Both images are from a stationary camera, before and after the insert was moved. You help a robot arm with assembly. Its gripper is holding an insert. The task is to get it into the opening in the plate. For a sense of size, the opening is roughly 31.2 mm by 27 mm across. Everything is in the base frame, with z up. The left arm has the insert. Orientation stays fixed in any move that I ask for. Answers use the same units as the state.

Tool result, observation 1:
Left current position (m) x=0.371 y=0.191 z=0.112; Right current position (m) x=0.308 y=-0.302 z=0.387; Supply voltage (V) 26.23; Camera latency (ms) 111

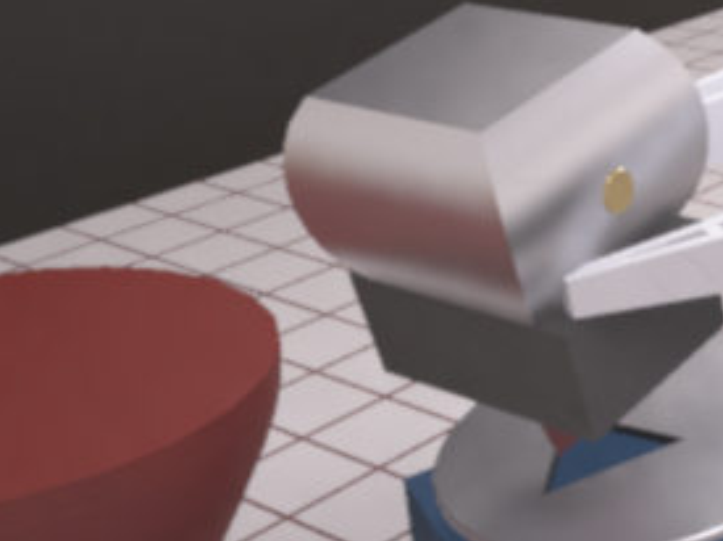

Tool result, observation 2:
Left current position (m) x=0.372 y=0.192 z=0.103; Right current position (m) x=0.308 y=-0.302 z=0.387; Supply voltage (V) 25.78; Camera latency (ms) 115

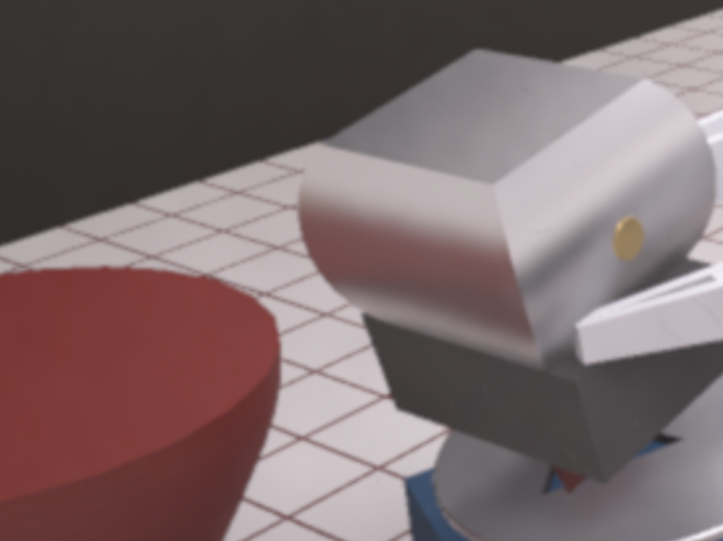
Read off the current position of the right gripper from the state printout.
x=0.308 y=-0.302 z=0.387
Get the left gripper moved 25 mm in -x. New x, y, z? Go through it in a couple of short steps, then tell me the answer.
Now at x=0.372 y=0.192 z=0.103
Move by x=-0.025 y=0.000 z=0.000
x: 0.372 - 0.025 = 0.347
y: 0.192 + 0.000 = 0.192
z: 0.103 + 0.000 = 0.103
Final answer: x=0.347 y=0.192 z=0.103
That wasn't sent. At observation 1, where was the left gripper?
x=0.371 y=0.191 z=0.112
